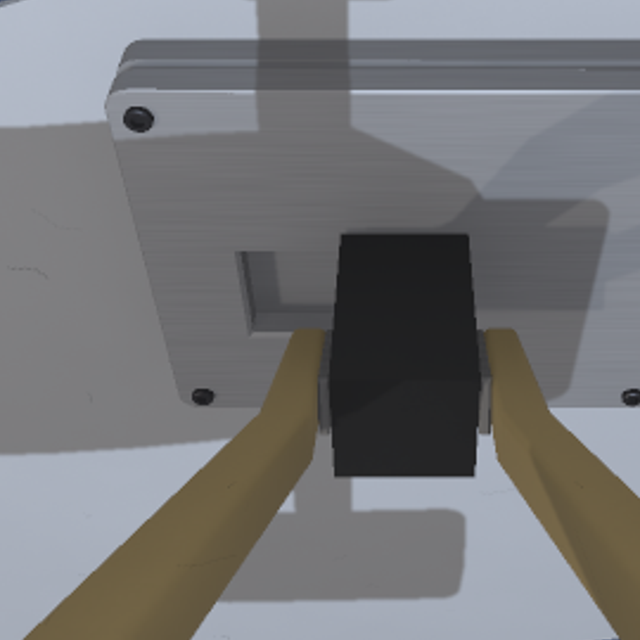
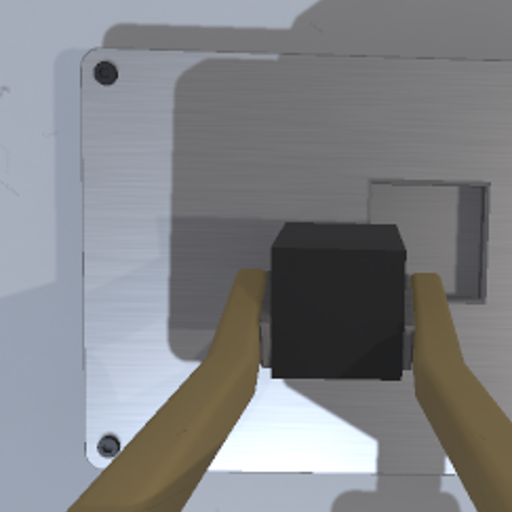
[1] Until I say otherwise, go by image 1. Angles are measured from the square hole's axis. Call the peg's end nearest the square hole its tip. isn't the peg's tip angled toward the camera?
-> no
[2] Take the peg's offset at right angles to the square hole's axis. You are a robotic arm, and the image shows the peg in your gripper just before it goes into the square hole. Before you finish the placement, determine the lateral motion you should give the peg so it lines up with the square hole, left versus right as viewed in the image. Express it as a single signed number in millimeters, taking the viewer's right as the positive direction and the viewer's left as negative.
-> -18.0 mm
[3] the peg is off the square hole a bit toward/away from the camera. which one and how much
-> toward, 9.1 mm
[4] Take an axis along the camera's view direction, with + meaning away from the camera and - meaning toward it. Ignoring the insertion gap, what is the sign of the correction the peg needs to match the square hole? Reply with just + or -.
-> +
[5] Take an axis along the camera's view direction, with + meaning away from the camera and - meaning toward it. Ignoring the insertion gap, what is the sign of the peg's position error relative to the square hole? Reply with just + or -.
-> -
